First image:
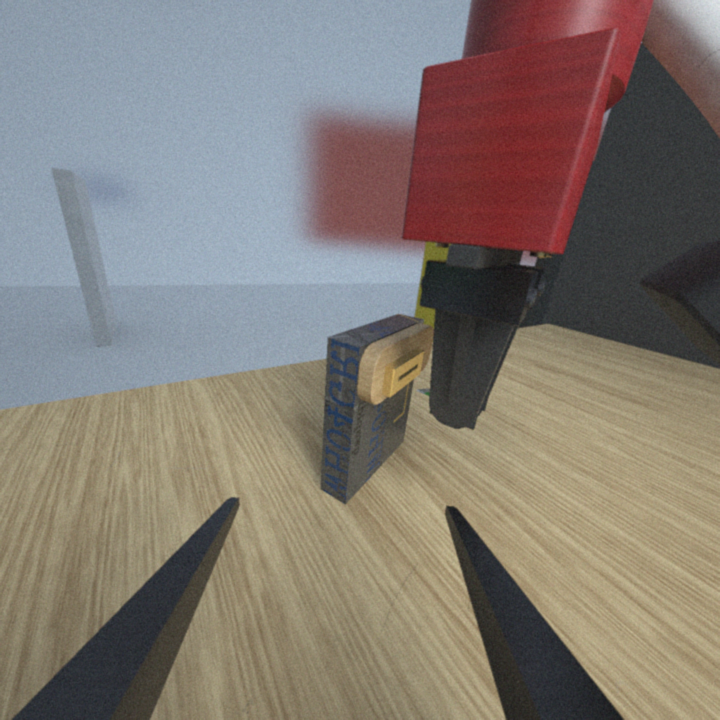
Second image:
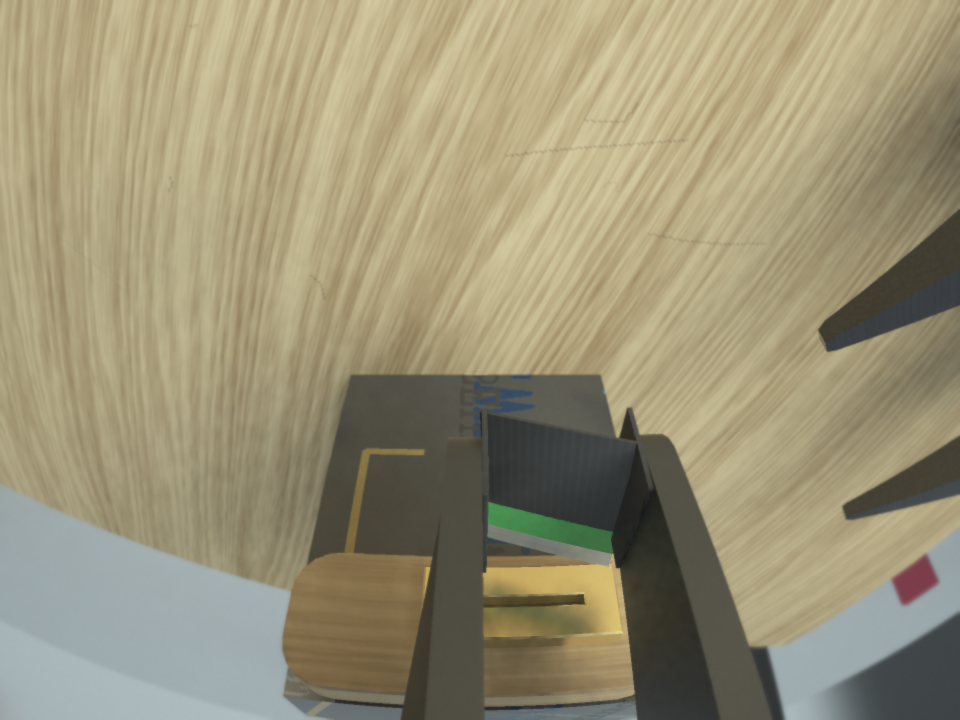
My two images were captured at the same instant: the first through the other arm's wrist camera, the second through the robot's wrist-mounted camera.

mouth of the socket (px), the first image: [408, 372]
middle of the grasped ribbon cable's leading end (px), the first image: [422, 389]
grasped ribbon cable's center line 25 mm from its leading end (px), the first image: [471, 409]
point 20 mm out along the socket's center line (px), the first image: [444, 383]
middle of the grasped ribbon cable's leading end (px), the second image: [547, 550]
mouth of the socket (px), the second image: [521, 600]
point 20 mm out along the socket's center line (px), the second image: [530, 548]
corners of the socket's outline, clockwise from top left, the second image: [457, 596], [584, 593], [585, 603], [457, 606]
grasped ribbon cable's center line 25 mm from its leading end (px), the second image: [554, 450]
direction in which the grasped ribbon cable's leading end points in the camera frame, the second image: [0.05, 0.82, 0.57]
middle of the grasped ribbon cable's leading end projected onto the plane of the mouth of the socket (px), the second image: [541, 577]
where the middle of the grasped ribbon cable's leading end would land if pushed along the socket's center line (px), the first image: [403, 383]

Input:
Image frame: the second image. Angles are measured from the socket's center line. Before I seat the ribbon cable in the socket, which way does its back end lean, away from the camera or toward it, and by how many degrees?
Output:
Away from the camera, by 4 degrees.

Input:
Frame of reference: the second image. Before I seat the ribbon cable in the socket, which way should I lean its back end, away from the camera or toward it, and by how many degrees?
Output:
Toward the camera, by 4 degrees.

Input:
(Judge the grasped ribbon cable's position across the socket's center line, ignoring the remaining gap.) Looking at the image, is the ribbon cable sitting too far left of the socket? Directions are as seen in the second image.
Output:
No

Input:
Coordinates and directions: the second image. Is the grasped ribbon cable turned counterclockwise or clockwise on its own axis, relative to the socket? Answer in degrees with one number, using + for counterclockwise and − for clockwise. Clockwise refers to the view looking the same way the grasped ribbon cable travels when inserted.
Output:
-21

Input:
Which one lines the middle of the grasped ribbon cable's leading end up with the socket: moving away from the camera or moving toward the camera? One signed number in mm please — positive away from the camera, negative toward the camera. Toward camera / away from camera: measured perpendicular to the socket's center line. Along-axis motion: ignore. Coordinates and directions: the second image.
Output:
-5.8

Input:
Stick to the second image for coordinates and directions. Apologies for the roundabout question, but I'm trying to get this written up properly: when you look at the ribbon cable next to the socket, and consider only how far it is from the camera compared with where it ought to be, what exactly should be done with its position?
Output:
Move it closer to the camera

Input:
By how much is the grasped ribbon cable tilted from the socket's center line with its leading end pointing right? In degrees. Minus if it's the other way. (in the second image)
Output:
4

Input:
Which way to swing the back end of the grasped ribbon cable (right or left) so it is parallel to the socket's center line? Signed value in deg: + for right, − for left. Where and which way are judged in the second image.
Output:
4

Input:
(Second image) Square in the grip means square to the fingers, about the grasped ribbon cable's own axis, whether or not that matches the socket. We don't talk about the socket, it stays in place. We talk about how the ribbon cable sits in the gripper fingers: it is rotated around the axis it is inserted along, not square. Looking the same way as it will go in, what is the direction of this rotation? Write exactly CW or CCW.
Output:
CW

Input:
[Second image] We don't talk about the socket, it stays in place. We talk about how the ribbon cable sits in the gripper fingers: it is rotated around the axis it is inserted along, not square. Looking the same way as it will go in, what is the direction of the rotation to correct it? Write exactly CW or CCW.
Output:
CCW
